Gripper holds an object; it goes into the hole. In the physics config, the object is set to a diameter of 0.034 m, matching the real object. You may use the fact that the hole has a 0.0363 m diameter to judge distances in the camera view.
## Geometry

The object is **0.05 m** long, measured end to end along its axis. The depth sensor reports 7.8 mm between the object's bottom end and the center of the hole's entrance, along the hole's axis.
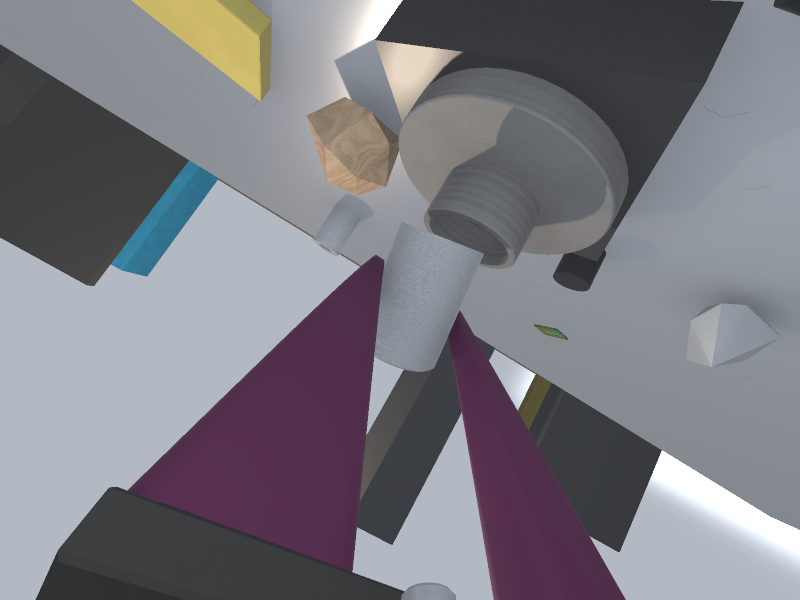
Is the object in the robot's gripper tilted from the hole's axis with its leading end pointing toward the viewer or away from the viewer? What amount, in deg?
toward, 22°
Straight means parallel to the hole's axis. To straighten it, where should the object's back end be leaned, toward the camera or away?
It should be leaned toward the camera.
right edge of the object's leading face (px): (483, 253)
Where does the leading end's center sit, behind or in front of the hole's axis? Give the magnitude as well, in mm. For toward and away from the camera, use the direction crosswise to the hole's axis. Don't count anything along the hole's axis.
in front, 10.4 mm
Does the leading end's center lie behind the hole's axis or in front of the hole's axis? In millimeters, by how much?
in front, 10.4 mm
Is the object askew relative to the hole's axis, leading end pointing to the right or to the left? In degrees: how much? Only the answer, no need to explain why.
left, 8°
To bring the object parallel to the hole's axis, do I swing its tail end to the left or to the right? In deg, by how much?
left, 8°
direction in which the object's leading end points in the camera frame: [0.36, -0.91, -0.22]
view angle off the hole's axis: 67°
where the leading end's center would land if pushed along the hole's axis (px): (452, 220)
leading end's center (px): (442, 237)
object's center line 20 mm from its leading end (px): (423, 285)
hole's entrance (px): (467, 241)
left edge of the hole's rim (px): (429, 220)
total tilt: 23°
